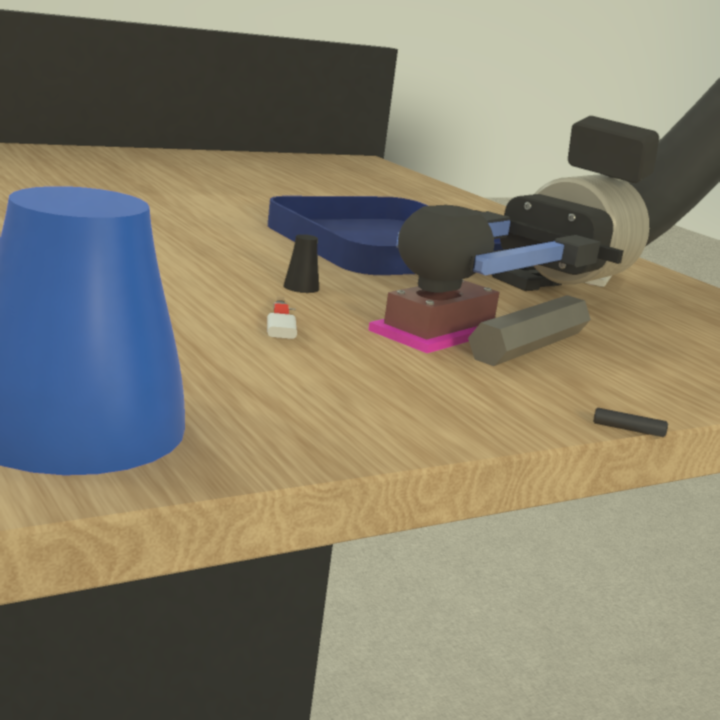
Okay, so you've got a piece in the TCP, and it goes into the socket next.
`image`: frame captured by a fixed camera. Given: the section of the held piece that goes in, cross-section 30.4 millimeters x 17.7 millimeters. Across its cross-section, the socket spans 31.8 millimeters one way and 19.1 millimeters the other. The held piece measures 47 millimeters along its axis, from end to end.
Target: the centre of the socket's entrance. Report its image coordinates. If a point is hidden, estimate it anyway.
(439, 293)

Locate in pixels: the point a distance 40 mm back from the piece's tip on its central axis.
(449, 221)

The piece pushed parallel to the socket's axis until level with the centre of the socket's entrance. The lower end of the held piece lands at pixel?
(438, 294)

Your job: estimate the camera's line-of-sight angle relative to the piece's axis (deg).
75 deg

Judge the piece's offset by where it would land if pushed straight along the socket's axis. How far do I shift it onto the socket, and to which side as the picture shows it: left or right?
0.9 mm to the right

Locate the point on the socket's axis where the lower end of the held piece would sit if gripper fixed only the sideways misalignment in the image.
(440, 286)

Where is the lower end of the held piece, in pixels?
(439, 287)

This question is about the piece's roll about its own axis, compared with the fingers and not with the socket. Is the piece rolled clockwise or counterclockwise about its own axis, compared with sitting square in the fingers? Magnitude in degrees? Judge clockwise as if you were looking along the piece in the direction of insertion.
clockwise, 6 deg

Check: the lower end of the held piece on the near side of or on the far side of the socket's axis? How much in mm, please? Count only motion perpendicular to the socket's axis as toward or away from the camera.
Unclear from this view: somewhere between 11.0 mm to the near side and 1.0 mm to the near side. A closer look or another angle would help.

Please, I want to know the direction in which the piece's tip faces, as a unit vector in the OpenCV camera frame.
[-0.12, 0.93, 0.34]
